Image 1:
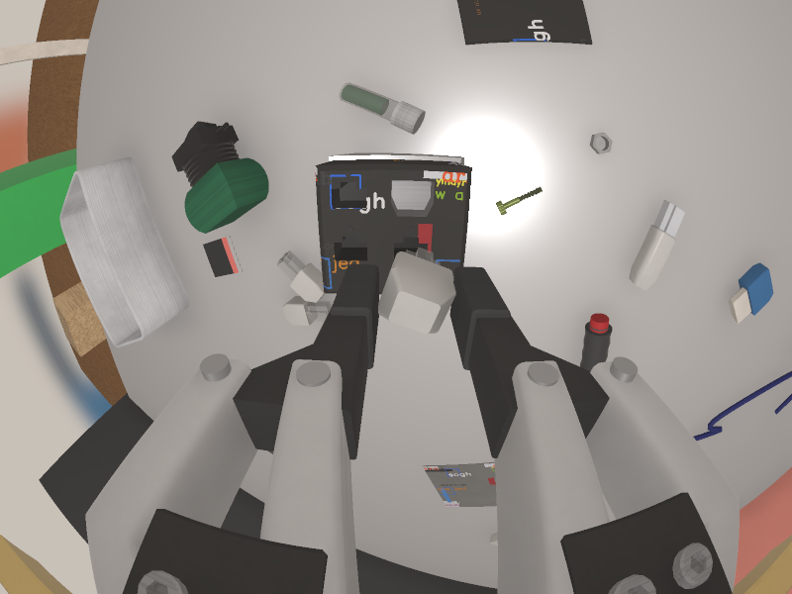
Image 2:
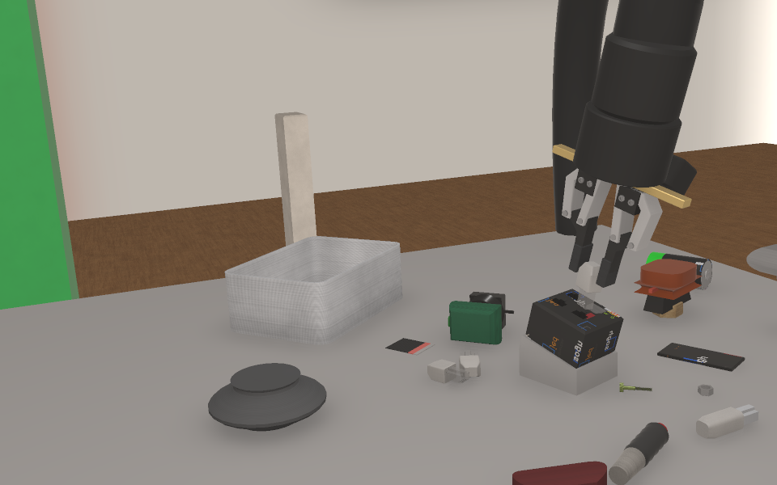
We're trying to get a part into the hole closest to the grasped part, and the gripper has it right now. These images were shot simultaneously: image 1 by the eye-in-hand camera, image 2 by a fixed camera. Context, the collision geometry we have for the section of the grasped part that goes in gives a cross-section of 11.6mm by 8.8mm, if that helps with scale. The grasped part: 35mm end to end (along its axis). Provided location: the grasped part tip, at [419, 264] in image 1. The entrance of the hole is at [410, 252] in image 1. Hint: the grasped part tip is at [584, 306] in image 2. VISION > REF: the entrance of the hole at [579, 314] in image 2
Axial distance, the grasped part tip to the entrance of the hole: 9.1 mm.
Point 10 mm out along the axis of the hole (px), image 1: [411, 262]
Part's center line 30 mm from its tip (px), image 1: [415, 303]
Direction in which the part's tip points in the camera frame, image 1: [0.11, -0.41, 0.91]
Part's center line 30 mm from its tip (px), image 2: [591, 270]
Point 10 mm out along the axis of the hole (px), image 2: [582, 303]
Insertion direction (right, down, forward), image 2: [-0.12, 0.90, 0.43]
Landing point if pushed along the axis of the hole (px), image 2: [582, 316]
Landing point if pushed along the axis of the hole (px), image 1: [418, 254]
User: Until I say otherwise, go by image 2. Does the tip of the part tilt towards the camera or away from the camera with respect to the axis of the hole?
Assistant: Towards
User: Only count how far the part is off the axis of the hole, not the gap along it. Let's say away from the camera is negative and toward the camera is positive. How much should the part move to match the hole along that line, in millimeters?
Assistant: -2 mm
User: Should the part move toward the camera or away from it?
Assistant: away
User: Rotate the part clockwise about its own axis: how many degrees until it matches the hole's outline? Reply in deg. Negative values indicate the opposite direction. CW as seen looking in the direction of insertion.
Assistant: -18
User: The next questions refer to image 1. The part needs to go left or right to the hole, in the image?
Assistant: Left
